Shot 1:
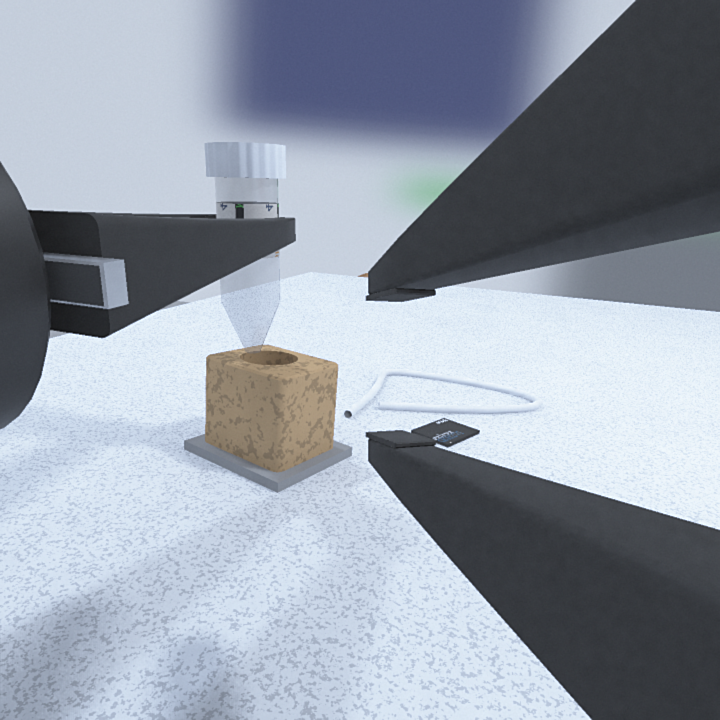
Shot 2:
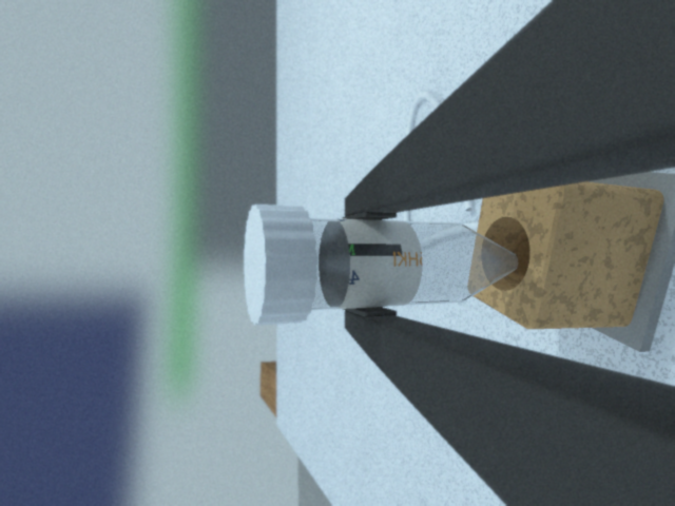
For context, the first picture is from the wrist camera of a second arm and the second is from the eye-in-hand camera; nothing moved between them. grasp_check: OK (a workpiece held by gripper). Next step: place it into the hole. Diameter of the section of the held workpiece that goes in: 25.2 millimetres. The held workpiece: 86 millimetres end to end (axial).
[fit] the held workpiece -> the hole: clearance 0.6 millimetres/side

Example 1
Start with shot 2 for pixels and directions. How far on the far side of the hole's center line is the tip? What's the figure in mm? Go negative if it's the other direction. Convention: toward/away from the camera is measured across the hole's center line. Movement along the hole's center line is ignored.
-9.4
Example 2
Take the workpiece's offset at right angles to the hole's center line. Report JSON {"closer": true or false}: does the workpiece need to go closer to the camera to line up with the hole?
{"closer": false}
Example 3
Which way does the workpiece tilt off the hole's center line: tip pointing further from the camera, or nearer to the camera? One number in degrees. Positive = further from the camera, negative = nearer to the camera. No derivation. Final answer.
5
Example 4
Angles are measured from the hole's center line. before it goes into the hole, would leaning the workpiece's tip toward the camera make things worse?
no
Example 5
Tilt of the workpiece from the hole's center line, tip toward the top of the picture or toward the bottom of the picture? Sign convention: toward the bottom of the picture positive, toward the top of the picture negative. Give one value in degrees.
-1
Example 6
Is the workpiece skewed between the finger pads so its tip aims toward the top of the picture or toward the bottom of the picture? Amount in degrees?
0°
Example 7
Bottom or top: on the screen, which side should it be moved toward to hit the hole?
top
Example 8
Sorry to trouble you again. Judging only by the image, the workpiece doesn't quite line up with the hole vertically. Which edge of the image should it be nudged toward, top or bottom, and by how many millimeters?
Top, 2.8 mm
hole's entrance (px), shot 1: (269, 357)
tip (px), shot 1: (253, 351)
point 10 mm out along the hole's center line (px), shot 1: (270, 336)
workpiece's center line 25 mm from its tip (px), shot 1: (251, 295)
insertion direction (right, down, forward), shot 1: [-0.08, 0.97, 0.24]
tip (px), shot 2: (511, 262)
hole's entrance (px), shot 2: (503, 253)
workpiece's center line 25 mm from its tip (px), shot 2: (448, 262)
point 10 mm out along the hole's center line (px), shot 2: (479, 253)
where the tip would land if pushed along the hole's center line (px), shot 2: (521, 262)
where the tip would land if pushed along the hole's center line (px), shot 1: (252, 360)
